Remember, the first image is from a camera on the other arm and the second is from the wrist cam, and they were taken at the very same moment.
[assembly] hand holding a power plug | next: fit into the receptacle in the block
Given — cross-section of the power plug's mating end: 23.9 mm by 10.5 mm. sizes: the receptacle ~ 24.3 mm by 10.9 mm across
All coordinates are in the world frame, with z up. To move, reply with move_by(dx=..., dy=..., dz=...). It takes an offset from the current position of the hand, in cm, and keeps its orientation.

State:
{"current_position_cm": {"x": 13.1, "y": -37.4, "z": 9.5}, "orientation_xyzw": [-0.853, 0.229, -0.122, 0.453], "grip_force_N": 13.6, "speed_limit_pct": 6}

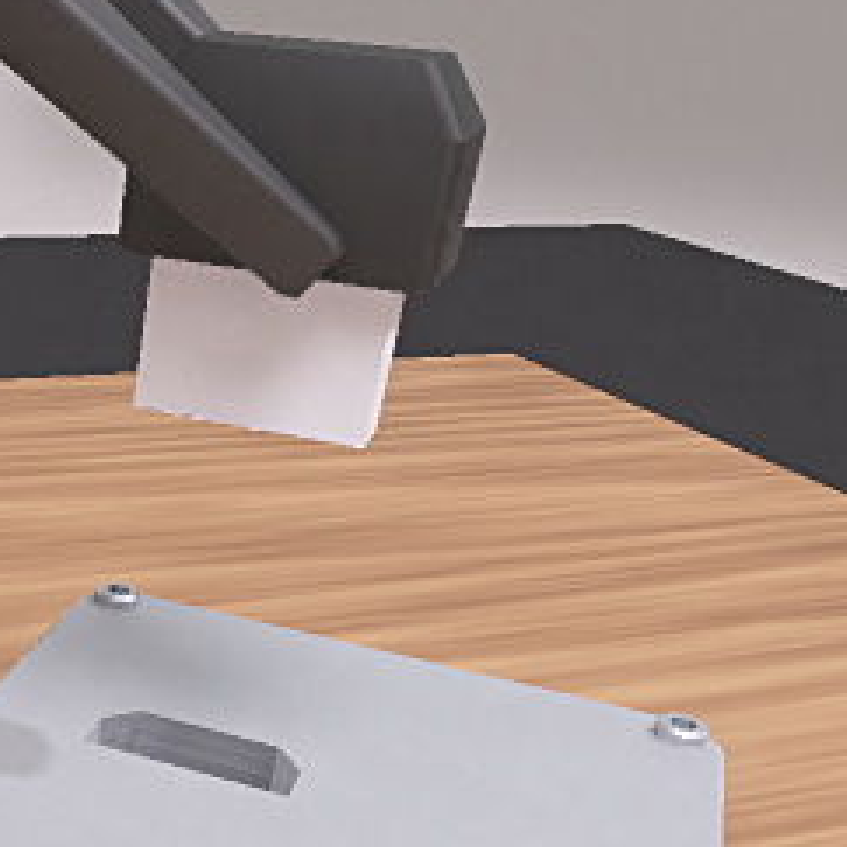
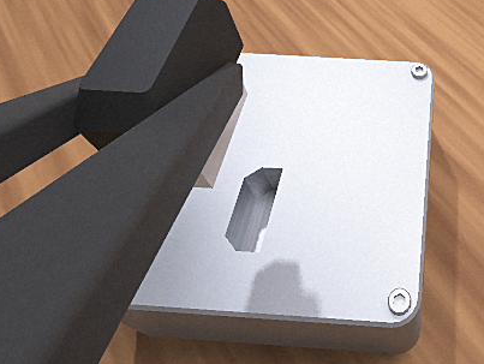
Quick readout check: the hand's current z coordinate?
9.5 cm
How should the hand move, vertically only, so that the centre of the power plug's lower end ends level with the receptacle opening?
move_by(dx=0.0, dy=0.0, dz=-4.0)
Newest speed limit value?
6%
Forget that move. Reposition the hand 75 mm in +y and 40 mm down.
move_by(dx=0.0, dy=7.5, dz=-4.0)
